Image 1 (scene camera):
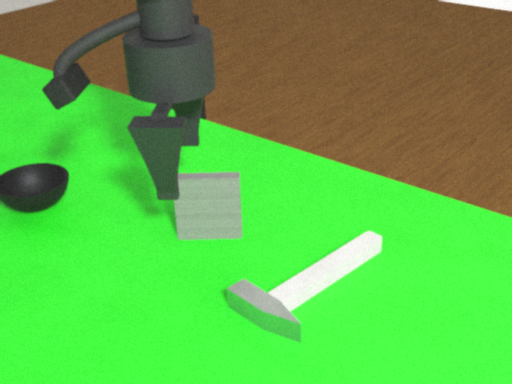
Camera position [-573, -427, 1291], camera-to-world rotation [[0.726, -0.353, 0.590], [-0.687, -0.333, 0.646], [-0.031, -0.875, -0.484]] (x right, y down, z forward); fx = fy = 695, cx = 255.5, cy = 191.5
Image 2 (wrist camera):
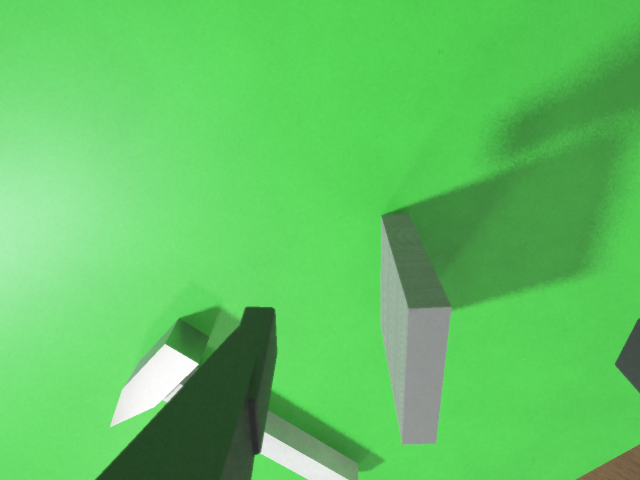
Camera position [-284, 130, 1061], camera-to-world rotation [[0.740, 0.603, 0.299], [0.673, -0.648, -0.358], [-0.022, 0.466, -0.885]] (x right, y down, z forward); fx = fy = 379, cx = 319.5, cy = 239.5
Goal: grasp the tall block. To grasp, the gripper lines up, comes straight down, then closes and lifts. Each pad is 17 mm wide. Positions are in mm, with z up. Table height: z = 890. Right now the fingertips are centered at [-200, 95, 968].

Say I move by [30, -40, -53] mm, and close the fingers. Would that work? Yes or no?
Yes

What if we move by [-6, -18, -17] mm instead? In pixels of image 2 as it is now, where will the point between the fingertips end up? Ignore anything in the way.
[387, 323]

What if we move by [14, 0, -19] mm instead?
[459, 321]

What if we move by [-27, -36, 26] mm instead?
[306, 424]
